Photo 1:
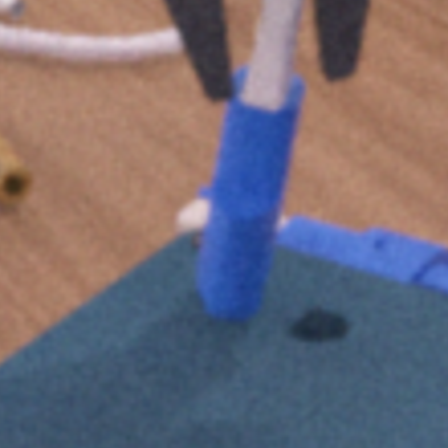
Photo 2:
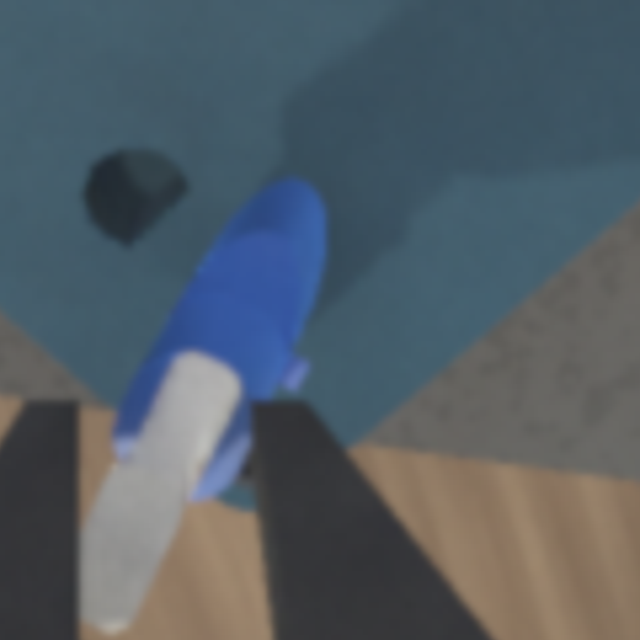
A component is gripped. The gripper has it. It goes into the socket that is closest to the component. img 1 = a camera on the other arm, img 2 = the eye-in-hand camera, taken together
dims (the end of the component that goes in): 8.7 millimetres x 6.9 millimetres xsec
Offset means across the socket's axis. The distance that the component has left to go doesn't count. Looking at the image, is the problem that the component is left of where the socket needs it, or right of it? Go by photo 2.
It's right of it.

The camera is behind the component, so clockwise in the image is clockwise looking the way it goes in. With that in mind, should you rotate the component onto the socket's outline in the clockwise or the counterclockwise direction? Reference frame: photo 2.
Rotate it in the clockwise direction.

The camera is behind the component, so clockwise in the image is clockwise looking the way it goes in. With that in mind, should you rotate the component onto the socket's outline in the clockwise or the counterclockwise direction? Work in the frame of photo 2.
Rotate it in the clockwise direction.

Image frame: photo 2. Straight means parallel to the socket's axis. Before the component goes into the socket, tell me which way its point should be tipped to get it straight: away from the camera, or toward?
Toward

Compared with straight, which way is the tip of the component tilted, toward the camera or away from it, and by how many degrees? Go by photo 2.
Away from the camera, 7.4°

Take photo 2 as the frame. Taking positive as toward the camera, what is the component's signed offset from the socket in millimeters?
-5 mm

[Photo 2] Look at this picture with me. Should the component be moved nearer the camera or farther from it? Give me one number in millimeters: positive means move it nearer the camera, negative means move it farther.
+5 mm

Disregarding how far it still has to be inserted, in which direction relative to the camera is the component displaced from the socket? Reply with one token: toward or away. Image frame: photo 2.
away

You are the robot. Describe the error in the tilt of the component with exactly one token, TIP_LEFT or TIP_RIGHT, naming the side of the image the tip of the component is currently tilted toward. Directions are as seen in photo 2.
TIP_RIGHT

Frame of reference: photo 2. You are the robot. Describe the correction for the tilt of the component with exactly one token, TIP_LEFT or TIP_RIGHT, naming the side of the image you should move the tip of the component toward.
TIP_LEFT

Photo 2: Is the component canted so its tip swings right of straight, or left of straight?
Right
